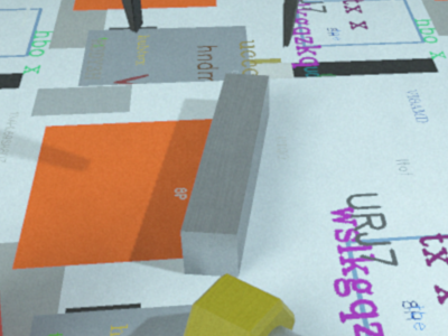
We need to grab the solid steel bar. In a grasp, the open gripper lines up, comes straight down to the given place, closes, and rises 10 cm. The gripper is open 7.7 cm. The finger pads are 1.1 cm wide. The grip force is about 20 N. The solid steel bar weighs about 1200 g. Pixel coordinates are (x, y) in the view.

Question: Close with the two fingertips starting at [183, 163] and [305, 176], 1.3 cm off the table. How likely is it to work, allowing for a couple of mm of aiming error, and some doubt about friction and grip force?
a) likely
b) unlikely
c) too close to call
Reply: a
